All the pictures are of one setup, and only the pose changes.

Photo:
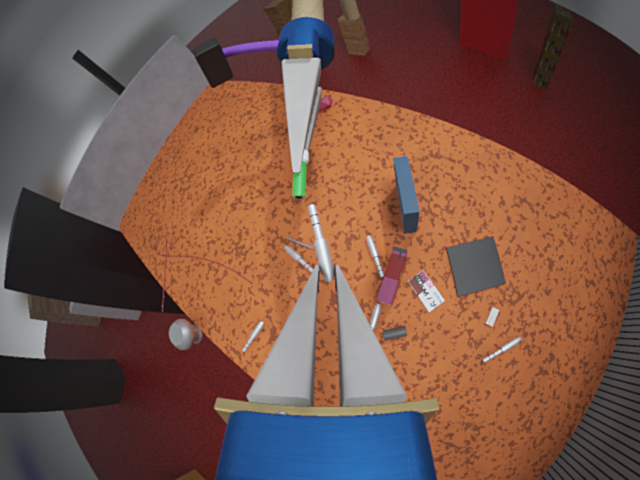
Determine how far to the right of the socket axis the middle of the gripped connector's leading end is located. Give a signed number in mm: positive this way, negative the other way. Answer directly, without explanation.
10.1

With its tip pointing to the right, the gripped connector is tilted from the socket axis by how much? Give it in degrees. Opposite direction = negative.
-14

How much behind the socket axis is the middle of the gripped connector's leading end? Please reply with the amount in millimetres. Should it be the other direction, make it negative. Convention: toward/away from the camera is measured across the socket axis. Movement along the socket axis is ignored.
3.5

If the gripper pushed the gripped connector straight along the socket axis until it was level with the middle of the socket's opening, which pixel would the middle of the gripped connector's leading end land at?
(311, 199)

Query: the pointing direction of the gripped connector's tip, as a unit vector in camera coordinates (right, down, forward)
[-0.24, -0.95, 0.22]

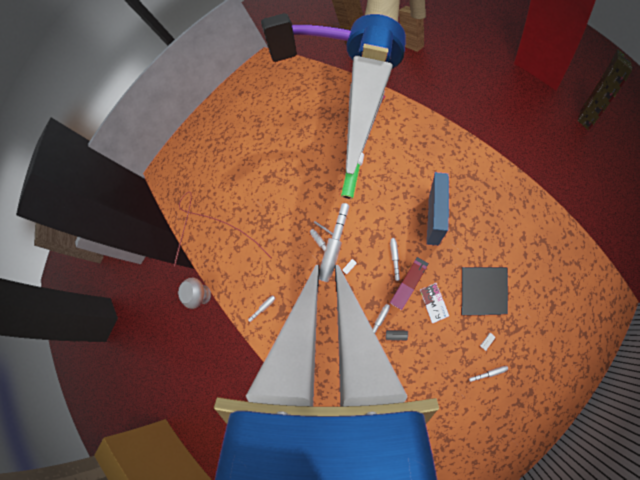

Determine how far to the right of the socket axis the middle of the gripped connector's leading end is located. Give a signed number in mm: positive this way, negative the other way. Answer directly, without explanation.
0.2

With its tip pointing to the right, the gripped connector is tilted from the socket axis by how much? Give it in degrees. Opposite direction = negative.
4

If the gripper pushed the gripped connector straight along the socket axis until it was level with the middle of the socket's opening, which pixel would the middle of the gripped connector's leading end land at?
(348, 193)

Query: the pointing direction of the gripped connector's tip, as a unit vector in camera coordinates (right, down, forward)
[0.28, -0.95, 0.12]

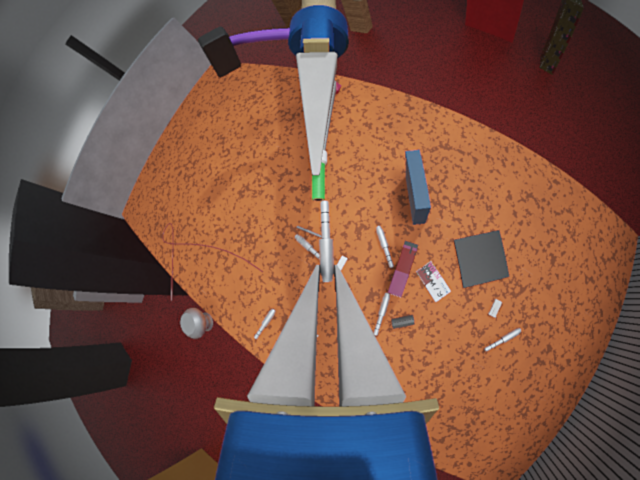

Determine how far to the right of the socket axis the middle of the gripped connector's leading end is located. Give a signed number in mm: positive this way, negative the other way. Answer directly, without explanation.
4.9

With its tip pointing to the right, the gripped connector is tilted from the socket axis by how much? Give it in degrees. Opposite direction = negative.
-2

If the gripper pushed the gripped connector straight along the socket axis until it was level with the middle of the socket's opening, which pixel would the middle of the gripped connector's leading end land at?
(324, 198)

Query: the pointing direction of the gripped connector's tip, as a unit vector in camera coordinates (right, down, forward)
[-0.04, -0.99, 0.11]

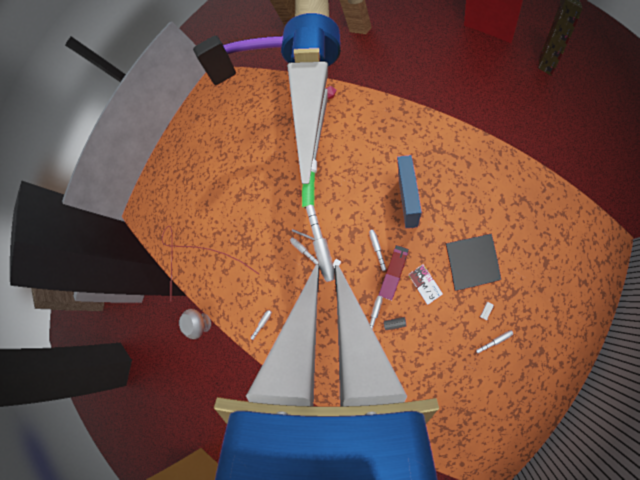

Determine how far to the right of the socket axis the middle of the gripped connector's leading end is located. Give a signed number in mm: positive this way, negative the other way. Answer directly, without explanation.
1.1

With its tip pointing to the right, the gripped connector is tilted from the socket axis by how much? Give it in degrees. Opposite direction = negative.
-15

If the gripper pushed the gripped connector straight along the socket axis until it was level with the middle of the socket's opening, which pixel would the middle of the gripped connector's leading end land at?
(309, 205)

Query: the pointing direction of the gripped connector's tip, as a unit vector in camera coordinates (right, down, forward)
[-0.27, -0.94, 0.22]

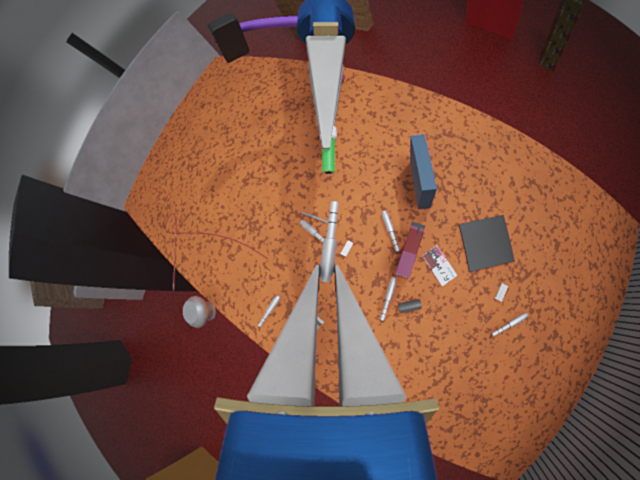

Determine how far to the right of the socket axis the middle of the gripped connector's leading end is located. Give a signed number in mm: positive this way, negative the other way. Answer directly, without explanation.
4.7

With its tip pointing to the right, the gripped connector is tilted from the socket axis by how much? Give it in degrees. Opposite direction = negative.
7

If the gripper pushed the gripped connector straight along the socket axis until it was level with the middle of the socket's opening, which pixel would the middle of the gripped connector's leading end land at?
(334, 172)

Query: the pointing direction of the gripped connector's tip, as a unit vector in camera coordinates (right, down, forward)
[0.12, -0.99, 0.11]

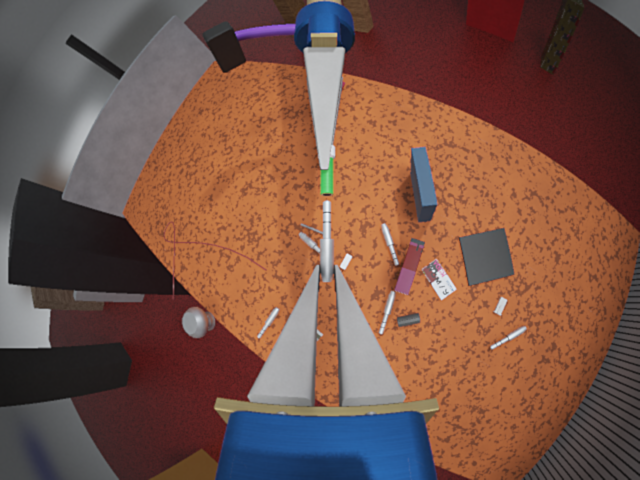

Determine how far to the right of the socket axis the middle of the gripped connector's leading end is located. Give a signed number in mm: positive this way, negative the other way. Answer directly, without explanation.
0.0

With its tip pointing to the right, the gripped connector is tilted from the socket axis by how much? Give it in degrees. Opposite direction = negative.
0

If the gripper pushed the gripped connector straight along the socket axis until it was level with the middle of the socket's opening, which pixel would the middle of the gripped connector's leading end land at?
(326, 194)

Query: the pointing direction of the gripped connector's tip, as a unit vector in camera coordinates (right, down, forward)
[0.00, -0.99, 0.11]

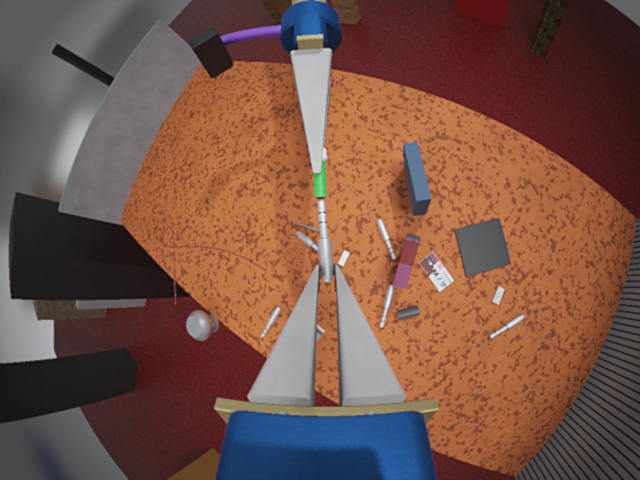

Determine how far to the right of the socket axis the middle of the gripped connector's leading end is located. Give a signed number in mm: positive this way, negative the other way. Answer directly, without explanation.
0.2

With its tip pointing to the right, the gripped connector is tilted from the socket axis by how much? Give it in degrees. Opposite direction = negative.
-2

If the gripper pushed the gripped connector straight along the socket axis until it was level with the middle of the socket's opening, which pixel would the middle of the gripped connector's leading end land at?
(320, 196)

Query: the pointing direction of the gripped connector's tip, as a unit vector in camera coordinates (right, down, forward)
[-0.09, -0.99, 0.09]

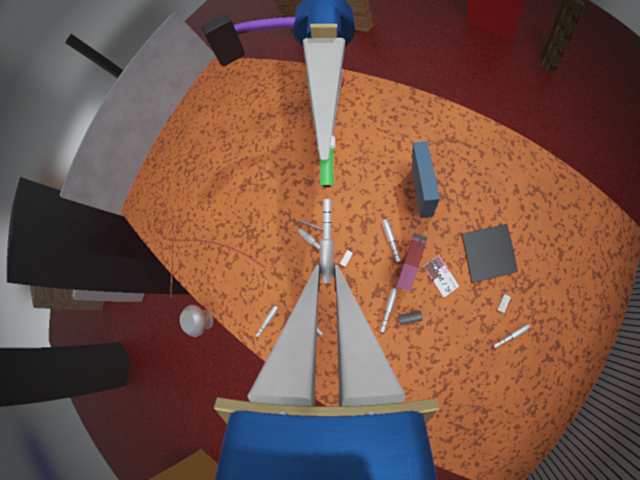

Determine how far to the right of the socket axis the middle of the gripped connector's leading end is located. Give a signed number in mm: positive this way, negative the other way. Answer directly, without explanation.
0.2

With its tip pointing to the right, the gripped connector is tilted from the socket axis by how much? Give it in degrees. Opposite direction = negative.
0

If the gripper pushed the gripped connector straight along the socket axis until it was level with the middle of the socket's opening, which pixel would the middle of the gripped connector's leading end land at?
(327, 184)

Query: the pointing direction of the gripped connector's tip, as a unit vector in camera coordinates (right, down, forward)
[0.00, -0.99, -0.12]
